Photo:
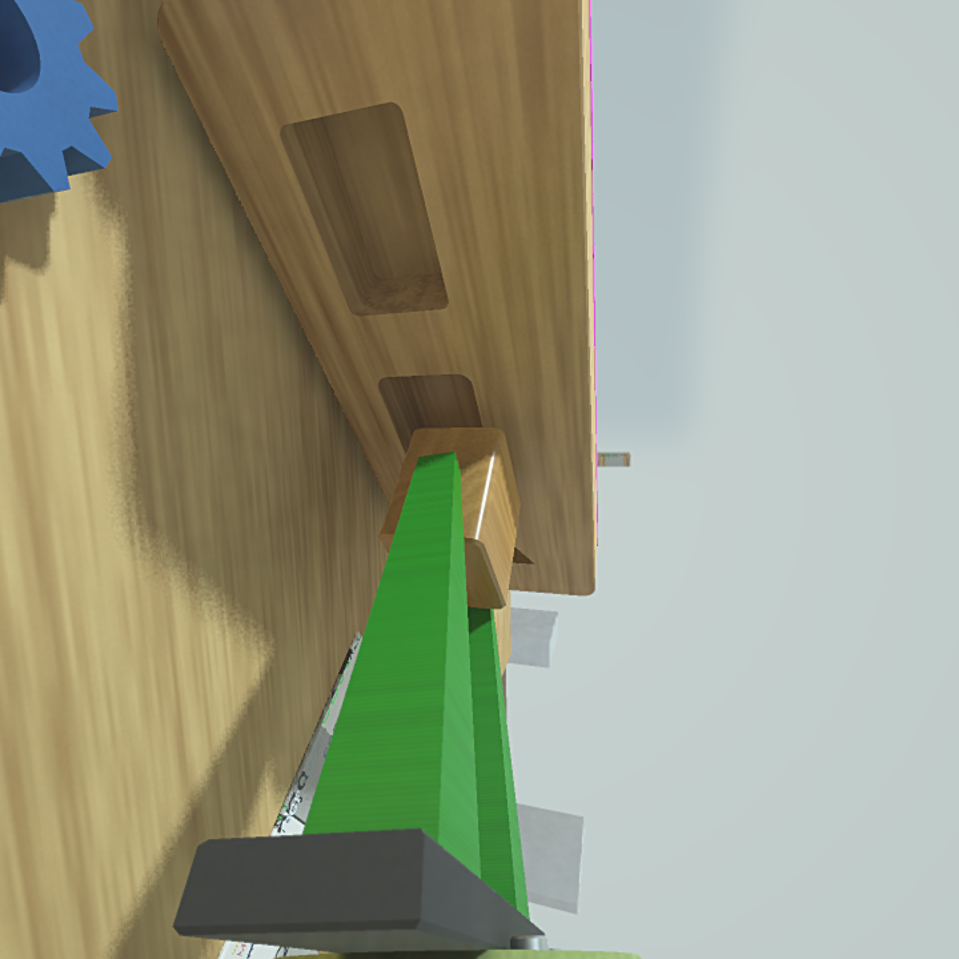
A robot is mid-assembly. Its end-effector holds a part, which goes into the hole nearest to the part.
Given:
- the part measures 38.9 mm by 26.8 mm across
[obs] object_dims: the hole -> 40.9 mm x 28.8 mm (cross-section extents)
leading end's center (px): (470, 469)
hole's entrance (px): (438, 429)
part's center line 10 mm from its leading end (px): (464, 496)
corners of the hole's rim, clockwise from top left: (373, 377), (469, 373), (494, 475), (413, 473)
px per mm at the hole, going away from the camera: 2.3
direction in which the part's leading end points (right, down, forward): [0.18, -0.79, 0.58]

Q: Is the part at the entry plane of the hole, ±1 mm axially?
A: no
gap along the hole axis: 8 mm
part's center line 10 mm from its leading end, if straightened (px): (464, 494)
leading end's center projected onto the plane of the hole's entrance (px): (475, 451)

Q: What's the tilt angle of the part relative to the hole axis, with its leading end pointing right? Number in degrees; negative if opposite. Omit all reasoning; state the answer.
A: -2

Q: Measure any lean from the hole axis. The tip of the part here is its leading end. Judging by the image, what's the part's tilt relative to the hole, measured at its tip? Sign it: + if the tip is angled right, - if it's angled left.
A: -2°

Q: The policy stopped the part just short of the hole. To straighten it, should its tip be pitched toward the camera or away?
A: Its tip should be pitched away from the camera.

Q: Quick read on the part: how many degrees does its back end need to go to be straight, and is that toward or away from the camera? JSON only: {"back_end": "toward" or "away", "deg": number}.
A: {"back_end": "toward", "deg": 4}

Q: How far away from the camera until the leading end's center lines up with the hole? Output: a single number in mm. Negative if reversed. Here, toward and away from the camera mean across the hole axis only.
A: -4

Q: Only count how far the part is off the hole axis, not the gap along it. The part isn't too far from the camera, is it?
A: Yes, it is.

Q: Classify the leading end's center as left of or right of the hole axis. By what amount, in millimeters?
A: 13 mm right

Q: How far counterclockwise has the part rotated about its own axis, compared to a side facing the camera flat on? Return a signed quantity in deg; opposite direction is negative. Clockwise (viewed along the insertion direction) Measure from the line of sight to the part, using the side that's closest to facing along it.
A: 20
